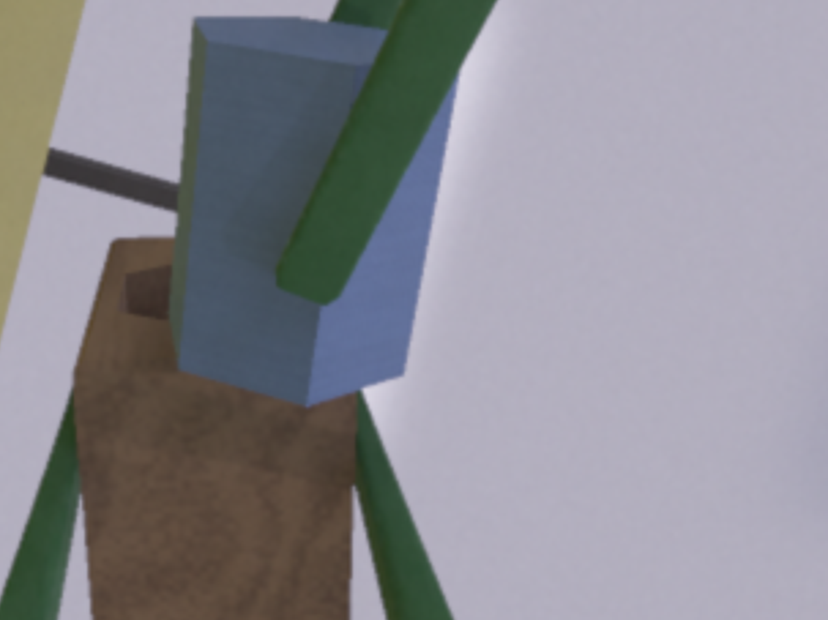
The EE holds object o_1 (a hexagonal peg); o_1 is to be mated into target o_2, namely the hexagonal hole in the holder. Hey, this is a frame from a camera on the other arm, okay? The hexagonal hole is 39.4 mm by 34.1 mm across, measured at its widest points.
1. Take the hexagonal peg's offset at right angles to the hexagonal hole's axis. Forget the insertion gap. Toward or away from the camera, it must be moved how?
Away from the camera
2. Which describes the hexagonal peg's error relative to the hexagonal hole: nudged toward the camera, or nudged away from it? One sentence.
It's nudged toward the camera.
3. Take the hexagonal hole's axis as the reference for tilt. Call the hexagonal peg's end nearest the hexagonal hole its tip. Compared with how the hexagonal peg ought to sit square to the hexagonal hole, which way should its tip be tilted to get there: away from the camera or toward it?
Toward it
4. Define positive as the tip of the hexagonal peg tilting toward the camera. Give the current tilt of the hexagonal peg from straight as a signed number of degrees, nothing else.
-3
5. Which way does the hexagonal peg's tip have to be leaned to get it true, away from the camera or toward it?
Toward
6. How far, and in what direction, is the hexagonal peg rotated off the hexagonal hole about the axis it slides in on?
6 degrees counterclockwise
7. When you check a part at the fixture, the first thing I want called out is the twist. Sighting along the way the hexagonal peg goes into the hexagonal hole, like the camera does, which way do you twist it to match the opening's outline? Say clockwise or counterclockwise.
clockwise
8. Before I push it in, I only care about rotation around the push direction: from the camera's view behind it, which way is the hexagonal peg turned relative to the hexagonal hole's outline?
Counterclockwise
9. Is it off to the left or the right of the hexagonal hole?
right
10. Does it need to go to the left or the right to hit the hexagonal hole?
left
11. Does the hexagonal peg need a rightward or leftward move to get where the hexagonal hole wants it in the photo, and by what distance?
Leftward, 11.0 mm
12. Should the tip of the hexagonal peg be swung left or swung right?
It should be swung right.
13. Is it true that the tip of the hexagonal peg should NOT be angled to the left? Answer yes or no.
yes
